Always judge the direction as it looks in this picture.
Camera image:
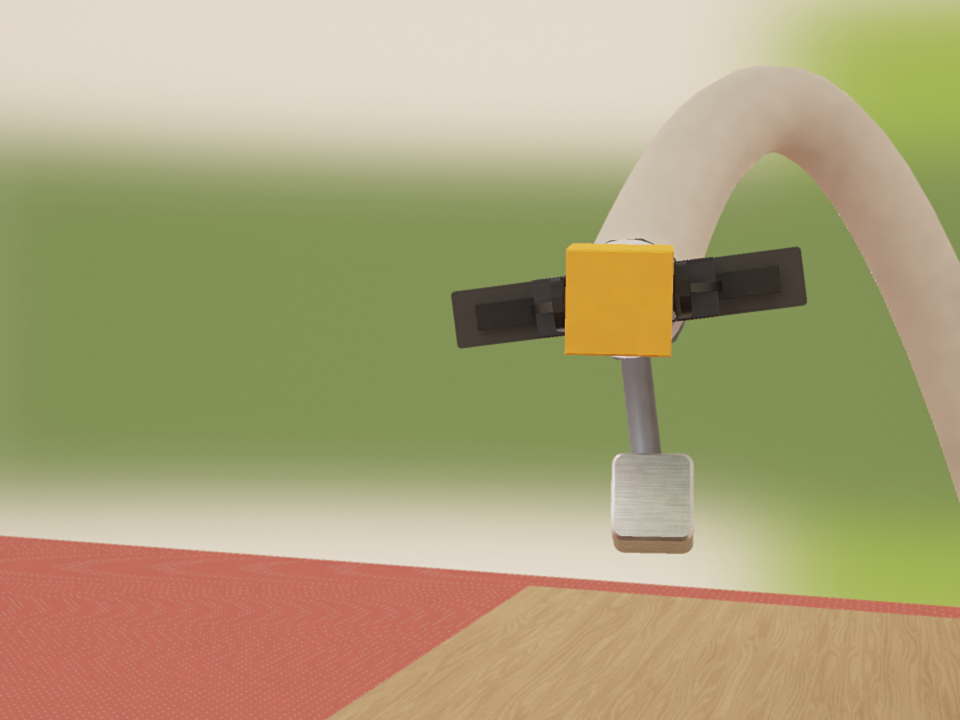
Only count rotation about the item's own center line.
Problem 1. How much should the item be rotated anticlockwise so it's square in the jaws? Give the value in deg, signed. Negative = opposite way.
+8

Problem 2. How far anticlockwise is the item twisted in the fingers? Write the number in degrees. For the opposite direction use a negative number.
-8
